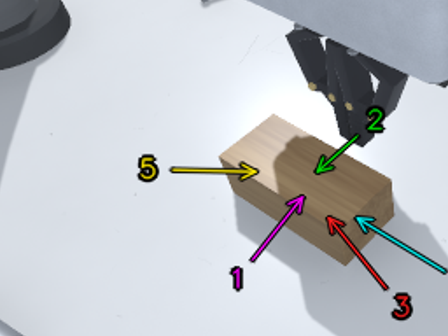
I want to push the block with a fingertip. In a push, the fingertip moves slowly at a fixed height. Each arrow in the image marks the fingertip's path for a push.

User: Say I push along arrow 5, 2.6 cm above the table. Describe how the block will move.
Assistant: It slides, and turns clockwise by about 10° (seen from above).
